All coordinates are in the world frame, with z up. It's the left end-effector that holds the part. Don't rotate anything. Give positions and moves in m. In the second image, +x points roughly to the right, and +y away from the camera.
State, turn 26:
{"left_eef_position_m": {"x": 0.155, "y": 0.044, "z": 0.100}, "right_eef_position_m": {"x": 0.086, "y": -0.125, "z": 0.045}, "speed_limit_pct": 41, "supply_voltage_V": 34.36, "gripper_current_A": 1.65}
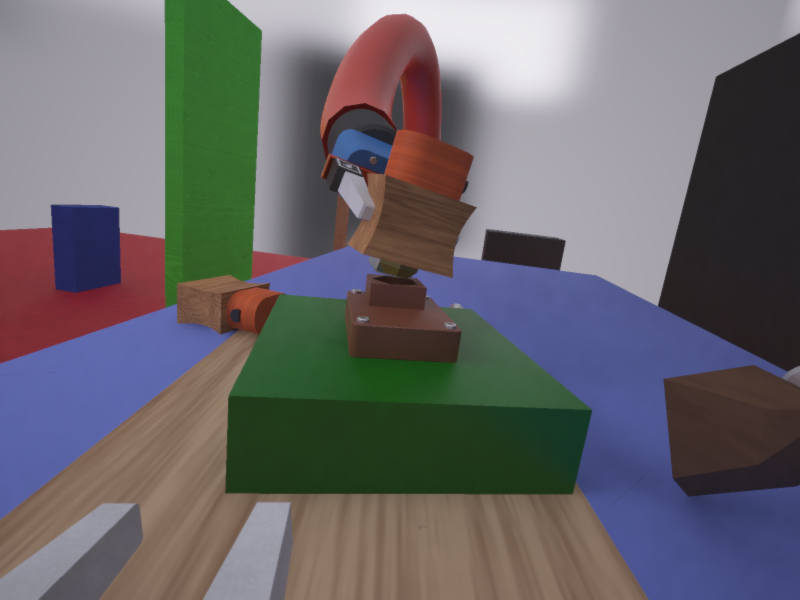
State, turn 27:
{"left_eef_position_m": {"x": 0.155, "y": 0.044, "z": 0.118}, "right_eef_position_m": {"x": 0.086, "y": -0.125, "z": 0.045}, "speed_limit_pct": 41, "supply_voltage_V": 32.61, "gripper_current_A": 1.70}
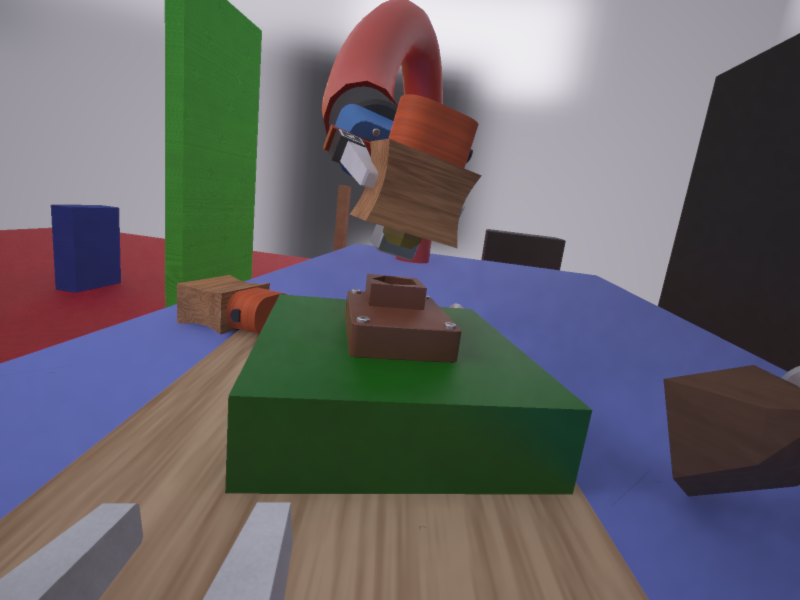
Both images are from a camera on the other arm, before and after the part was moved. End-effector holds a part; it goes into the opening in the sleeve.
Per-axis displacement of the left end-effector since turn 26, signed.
{"x": 0.000, "y": 0.000, "z": 0.018}
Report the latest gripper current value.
1.70 A
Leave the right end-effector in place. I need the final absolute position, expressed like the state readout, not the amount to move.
{"x": 0.086, "y": -0.125, "z": 0.045}
